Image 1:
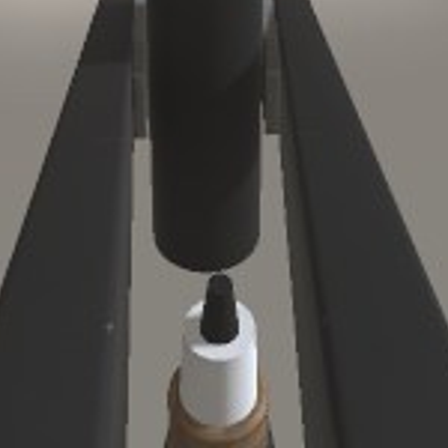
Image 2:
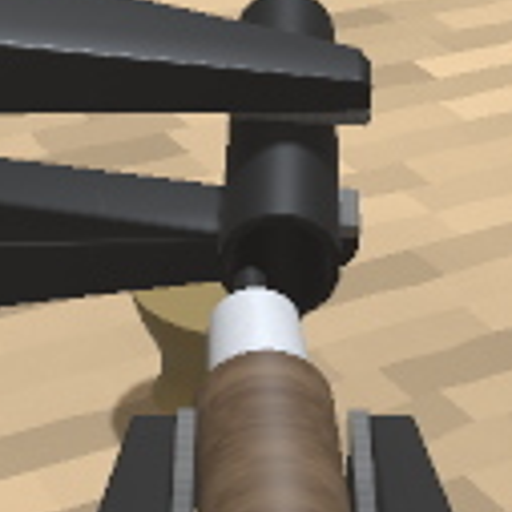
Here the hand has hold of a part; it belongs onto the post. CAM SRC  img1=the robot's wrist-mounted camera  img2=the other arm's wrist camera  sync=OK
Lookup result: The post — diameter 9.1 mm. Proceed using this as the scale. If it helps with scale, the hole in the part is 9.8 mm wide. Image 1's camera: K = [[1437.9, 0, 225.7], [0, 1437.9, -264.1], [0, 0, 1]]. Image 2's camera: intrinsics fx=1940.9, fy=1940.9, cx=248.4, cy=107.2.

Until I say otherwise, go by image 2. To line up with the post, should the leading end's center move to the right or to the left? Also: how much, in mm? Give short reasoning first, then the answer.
Leading end at (279, 268), post at (249, 280)
Gap along the axis ≈ 4.5 mm
Pushed straight on, it lands at (282, 294)
Its miss has a component of 31.4 px to the right
Scale that way ≈ 10.8 px/mm
Offset = 31.4 / 10.8 = 2.9 mm
So: 2.9 mm left
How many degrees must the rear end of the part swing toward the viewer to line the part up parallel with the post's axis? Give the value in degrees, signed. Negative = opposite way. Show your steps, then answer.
Leading end at (279, 268)
20 mm back along its center line: (281, 167)
If it were straight, that would be at (266, 165)
The difference has a component of 4.0 px away from the viewer
At about 8.37 px/mm, that's 4.0 / 8.37 = 0.5 mm
Its rear end leans asin(0.5 / 20) = 1° that way, so its leading end points toward the viewer
So: 1
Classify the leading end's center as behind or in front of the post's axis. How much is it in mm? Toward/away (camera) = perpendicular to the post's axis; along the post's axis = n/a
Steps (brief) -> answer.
Image 2: leading end at (279, 268), post at (249, 280)
Image 1: leading end at (206, 233), post at (220, 283)
Let g be the gap along the axis, d the offset away from image 2's camera, and s the offset to the right in image 2
s ≈ 2.9 mm
In image 2 it looks 0.9 mm out along the axis: 0.54 g - 0.84 d + 0.01 s = 0.9
In image 1 it looks 5.2 mm out along the axis: 0.61 g + 0.08 d + 0.78 s = 5.2
Solving: g = 4.6 mm, d = 1.9 mm
So: 1.9 mm behind
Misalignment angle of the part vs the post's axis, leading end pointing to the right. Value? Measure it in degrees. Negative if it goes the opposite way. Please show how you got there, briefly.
Leading end at (279, 268)
20 mm back along its center line: (281, 167)
If it were straight, that would be at (266, 165)
The difference has a component of 15.5 px to the right
At about 9.61 px/mm, that's 15.5 / 9.61 = 1.6 mm
Its rear end leans asin(1.6 / 20) = 5° that way, so its leading end points to the left
So: -5
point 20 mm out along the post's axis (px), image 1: (222, 156)
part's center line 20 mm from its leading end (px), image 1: (205, 91)
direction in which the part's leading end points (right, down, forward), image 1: [0.00, 0.89, 0.45]
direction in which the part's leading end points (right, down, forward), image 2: [-0.03, 0.45, -0.89]
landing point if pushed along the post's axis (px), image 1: (206, 260)
